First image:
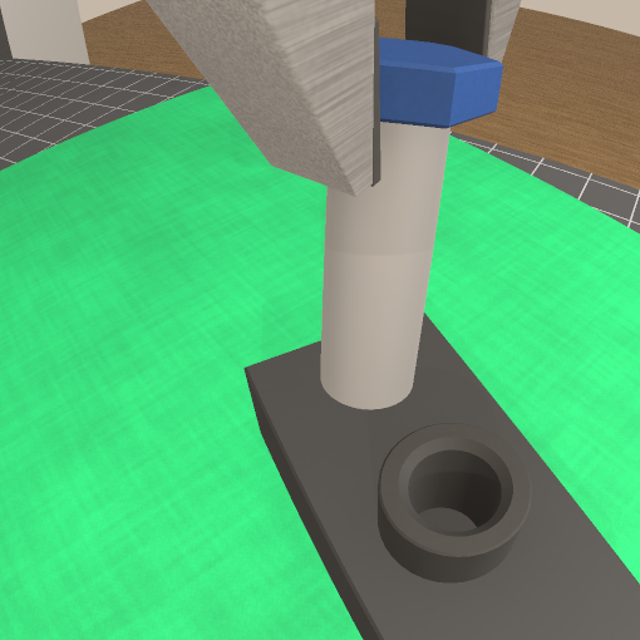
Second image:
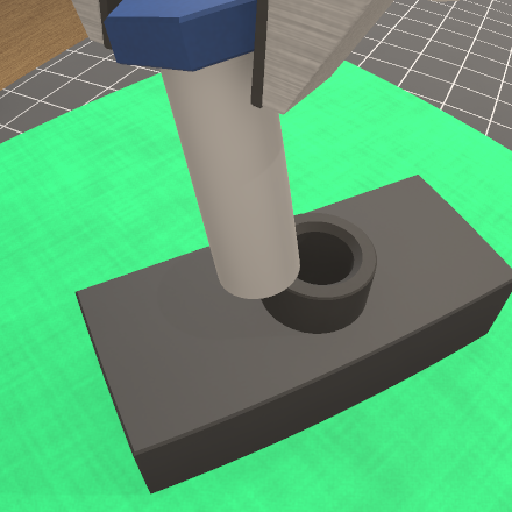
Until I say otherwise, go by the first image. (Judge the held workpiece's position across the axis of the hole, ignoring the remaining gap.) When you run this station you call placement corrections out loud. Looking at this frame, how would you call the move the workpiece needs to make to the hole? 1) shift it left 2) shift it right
2
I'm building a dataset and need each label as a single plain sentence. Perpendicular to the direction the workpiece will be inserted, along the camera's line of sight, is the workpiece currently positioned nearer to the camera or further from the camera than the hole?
It is positioned further from the camera.
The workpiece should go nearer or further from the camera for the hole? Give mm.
Nearer, 11 mm.
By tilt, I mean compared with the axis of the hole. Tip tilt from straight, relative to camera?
10° toward the camera.
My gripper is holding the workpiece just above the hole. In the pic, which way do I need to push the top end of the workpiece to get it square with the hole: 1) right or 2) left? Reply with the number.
2
